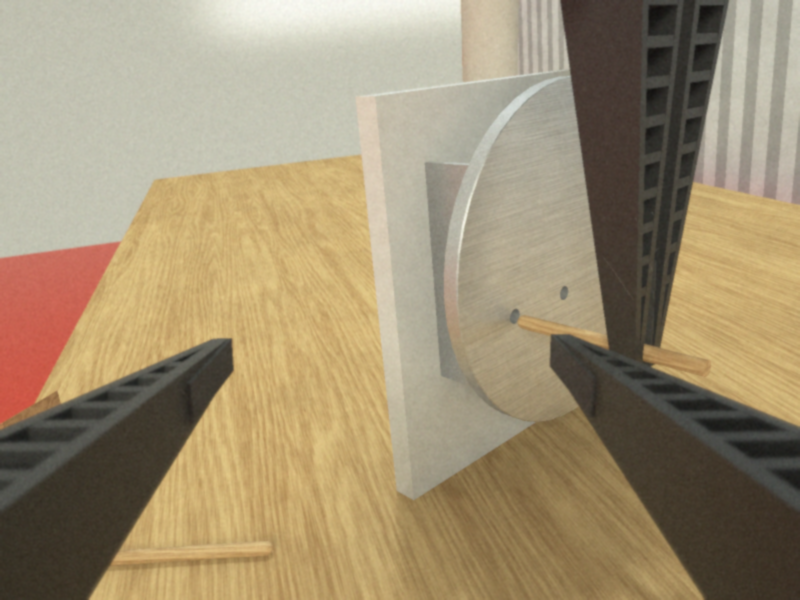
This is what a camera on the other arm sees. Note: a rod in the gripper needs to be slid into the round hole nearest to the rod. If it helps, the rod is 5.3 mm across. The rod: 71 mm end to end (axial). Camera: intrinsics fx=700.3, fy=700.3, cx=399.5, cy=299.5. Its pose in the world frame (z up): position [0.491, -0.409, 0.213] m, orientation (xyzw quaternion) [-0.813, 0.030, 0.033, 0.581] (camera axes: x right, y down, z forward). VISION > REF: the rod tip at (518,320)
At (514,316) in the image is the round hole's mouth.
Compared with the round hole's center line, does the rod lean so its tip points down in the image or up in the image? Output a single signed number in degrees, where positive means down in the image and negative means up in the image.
0
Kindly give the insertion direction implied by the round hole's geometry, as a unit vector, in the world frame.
[-0.67, 0.74, 0.00]
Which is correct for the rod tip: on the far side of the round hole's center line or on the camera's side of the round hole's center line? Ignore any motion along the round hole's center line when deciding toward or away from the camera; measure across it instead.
far side
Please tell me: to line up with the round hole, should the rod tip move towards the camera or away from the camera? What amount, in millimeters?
towards, 1.6 mm
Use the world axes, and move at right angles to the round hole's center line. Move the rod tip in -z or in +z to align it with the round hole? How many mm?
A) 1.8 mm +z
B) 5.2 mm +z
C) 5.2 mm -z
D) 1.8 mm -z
A
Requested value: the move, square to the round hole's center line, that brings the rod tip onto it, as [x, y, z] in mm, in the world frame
[-0.7, -0.6, 1.8]
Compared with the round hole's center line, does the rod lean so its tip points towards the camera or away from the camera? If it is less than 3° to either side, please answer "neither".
neither
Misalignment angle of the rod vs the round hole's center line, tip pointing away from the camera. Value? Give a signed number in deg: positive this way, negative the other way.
0
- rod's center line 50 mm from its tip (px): (643,352)
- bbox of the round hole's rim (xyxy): [509, 308, 519, 323]
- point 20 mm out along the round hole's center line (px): (560,327)
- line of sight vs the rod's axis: 54°
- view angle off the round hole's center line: 54°
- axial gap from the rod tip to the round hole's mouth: 1.1 mm
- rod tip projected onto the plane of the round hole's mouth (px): (516,320)
